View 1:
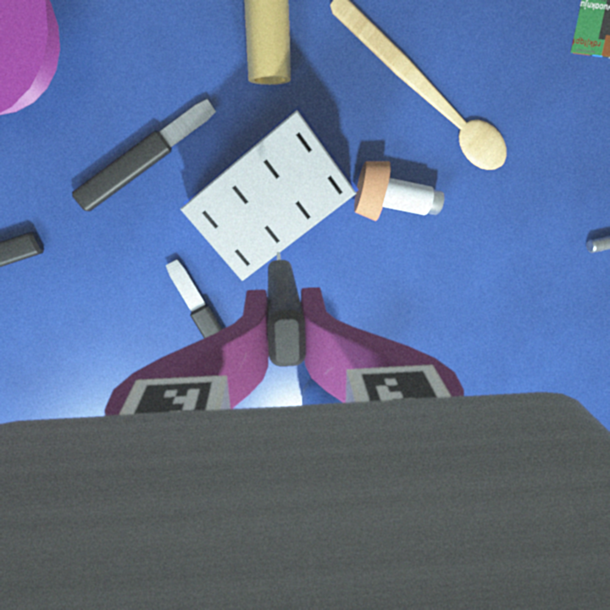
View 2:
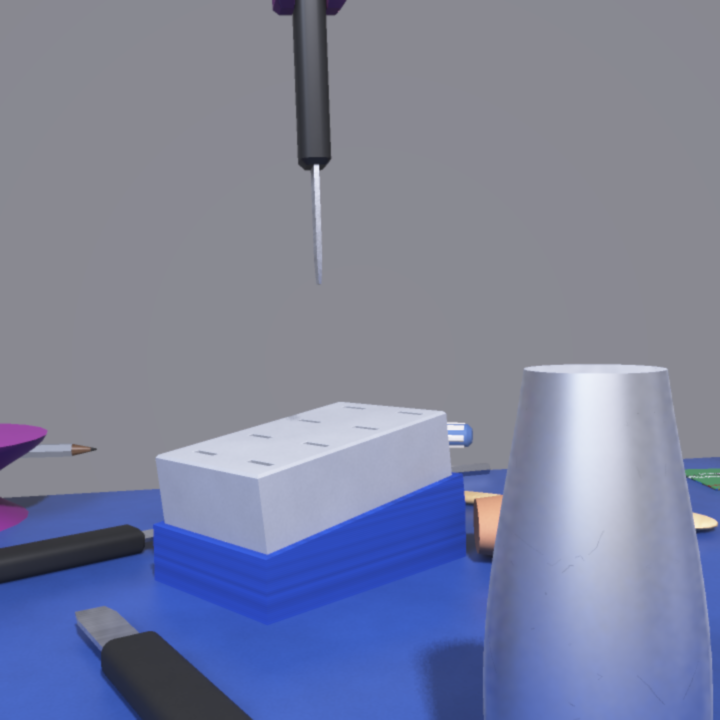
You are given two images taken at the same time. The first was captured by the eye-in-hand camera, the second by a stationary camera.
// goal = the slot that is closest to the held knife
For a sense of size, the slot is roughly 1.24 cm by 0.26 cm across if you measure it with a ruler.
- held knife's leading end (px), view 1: x=278, y=260
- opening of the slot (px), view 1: x=272, y=234
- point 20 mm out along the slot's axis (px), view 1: x=269, y=241
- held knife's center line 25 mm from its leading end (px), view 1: x=279, y=271
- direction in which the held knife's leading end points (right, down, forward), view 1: [-0.09, -0.28, 0.96]
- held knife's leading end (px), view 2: x=318, y=284
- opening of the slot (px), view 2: x=315, y=444
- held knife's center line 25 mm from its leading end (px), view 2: x=316, y=207
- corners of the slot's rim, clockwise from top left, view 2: x=301, y=443, x=306, y=441, x=331, y=444, x=325, y=446
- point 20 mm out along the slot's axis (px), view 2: x=309, y=386
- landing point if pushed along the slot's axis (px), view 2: x=336, y=442
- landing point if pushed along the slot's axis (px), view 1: x=283, y=238

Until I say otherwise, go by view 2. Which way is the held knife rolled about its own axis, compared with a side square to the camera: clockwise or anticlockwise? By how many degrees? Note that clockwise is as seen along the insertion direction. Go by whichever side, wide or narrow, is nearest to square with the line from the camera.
6° anticlockwise

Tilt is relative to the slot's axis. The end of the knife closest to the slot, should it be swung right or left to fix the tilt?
It should be swung right.

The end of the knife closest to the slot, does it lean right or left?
It leans left.

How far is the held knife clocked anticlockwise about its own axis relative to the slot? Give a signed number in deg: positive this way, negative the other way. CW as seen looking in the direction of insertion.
-37

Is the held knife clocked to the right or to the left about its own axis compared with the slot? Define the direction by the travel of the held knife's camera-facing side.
left

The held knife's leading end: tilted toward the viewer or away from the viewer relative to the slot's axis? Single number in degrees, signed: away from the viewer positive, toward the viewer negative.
-4

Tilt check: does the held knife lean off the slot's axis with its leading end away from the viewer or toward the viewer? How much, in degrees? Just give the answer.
4° toward

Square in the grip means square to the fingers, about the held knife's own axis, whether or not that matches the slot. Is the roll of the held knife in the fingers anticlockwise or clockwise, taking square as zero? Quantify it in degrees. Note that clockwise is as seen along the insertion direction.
0°

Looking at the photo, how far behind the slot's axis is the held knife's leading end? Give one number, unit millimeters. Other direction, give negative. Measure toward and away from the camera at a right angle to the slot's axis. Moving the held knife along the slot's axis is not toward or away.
-2.1

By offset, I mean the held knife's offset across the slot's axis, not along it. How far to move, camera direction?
2.1 mm away from the camera.

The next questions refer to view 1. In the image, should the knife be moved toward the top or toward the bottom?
Top

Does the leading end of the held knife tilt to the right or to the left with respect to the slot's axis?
left

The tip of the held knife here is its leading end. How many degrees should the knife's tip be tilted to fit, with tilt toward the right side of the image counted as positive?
5°
